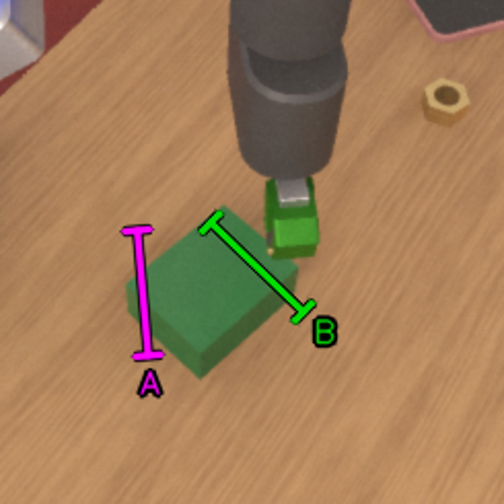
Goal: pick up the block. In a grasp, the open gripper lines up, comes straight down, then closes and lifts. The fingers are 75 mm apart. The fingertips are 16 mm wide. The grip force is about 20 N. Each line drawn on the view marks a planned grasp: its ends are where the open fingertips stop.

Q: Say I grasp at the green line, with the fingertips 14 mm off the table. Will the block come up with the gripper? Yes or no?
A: Yes
